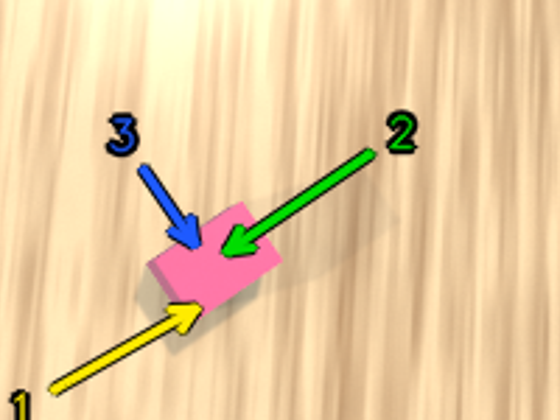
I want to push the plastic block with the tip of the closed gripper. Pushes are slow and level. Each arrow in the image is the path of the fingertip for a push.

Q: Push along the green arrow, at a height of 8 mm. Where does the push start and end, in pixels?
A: From (369, 154) to (227, 251)

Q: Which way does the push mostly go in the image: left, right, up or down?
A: left

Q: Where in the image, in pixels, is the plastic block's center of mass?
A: (212, 262)

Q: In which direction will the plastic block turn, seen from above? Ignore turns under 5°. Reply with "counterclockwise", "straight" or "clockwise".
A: straight
